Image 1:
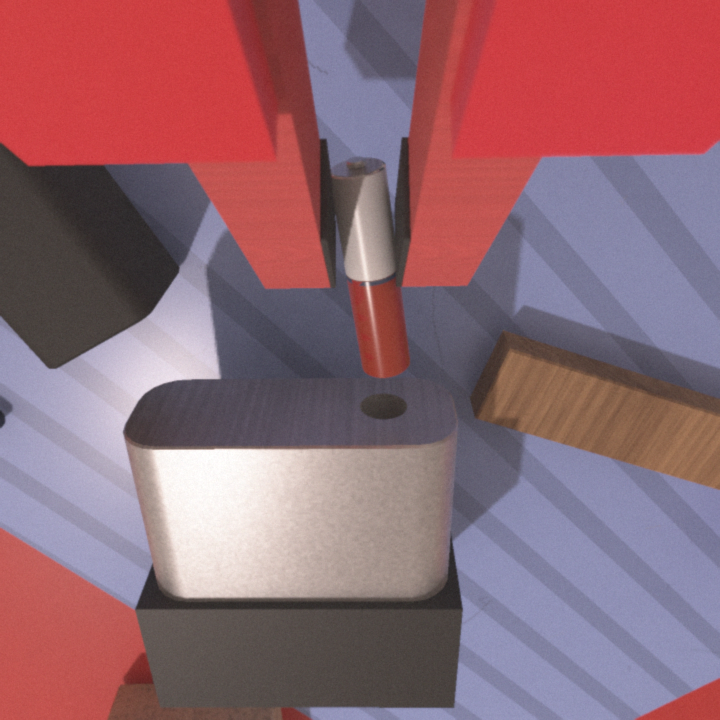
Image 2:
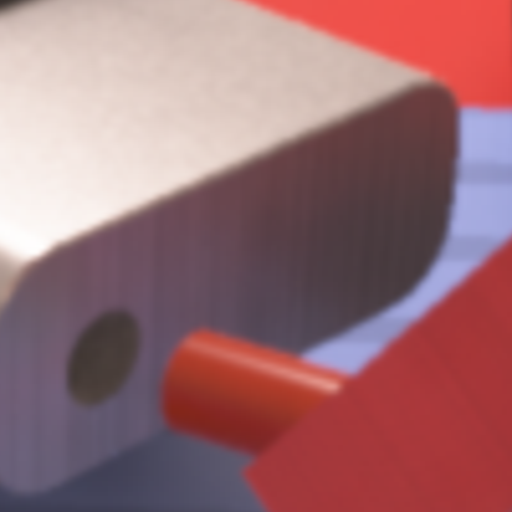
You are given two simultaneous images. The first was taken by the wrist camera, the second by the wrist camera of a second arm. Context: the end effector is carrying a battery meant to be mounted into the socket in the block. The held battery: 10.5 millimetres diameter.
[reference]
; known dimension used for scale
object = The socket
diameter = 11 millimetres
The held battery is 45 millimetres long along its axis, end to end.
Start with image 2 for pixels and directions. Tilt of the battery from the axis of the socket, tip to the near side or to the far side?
near side
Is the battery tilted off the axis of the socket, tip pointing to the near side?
yes
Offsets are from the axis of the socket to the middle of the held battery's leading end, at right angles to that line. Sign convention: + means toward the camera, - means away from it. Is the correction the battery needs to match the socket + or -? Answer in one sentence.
The correction is -.
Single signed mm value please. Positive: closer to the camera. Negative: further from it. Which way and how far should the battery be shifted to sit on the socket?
-2.4
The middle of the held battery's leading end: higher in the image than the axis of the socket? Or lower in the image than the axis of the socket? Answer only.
higher
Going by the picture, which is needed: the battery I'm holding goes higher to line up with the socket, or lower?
lower
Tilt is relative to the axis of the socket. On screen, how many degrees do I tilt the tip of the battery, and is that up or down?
9°, up
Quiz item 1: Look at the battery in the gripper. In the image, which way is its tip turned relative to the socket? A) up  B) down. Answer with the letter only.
B
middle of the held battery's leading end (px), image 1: (386, 364)
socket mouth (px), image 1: (383, 406)
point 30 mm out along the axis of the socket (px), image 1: (384, 285)
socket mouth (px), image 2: (103, 358)
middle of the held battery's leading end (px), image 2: (189, 381)
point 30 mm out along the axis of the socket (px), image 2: (320, 476)
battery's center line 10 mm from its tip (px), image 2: (271, 406)
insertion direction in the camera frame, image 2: [-0.69, -0.43, 0.58]
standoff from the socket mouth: 12.8 mm
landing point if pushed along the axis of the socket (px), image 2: (100, 333)
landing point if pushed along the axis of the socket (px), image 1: (386, 413)
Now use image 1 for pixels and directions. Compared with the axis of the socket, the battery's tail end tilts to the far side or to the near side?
near side
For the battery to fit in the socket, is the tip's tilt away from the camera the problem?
Yes
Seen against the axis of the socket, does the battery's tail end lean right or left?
left
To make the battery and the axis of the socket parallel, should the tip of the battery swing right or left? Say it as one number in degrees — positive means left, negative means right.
+7
